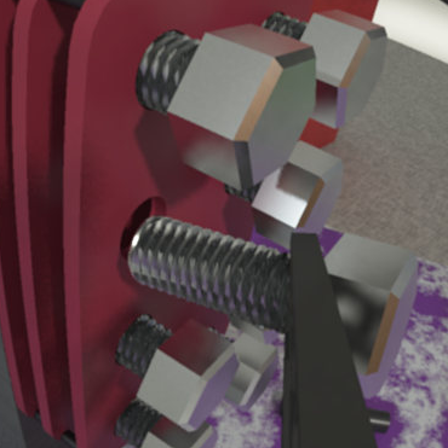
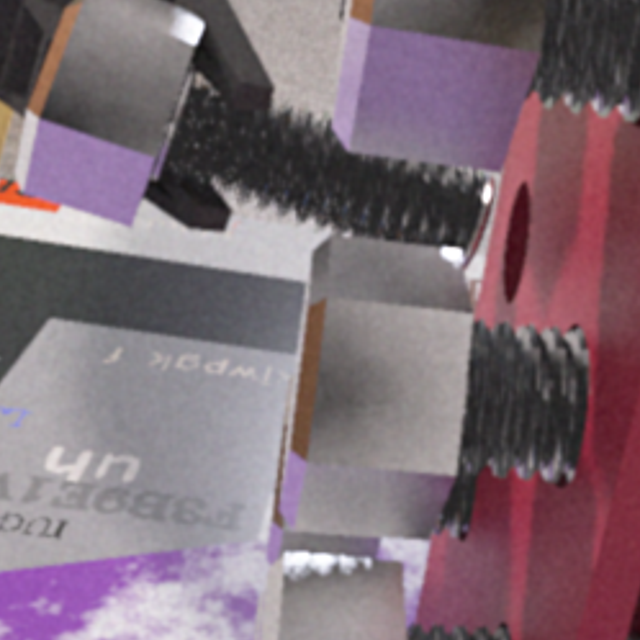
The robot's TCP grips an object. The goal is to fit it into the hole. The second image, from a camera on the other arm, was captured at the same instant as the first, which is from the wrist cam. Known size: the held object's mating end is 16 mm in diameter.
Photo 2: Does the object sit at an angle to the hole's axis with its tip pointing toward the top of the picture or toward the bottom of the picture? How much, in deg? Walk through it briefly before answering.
Tip at (473, 225)
50 mm back along its center line: (103, 97)
If it were straight, that would be at (90, 175)
The difference has a component of 77.8 px toward the top of the picture
At about 7.92 px/mm, that's 77.8 / 7.92 = 9.8 mm
Its back end leans asin(9.8 / 50) = 11° that way, so its tip points toward the bottom of the picture
Final answer: 11° down
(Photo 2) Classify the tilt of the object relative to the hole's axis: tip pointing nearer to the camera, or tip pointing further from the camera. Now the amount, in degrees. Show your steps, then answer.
If it were straight, the object would be seen about 82° from end-on
It's seen about 76° from end-on
Its back end leans 82 - 76 = 6° nearer to the camera, so its tip points further from the camera
Final answer: 6° further
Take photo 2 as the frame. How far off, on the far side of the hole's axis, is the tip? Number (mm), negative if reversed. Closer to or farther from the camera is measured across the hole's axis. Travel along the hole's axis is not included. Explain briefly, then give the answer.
Photo 2: tip at (473, 225), hole at (516, 242)
Photo 1: tip at (149, 248), hole at (144, 228)
Let g be the gap along the axis, d the offset away from photo 2's camera, and s the offset downward in photo 2
s ≈ -1.6 mm
In photo 2 it looks 6.2 mm out along the axis: 0.98 g + 0.18 d = 6.2
In photo 1 it looks 3.2 mm across the axis (down is positive): 0.9 d + 0.43 s = 3.2
Solving: g = 5.5 mm, d = 4.3 mm
Final answer: 4.3
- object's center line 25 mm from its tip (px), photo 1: (247, 281)
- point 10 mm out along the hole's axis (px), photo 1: (178, 248)
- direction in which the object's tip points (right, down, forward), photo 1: [-0.89, -0.26, 0.38]
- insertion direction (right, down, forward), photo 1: [-0.85, -0.45, 0.27]
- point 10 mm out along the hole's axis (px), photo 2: (442, 233)
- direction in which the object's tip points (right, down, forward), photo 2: [0.90, 0.32, 0.30]
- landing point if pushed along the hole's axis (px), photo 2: (512, 230)
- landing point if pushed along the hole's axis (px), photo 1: (131, 237)
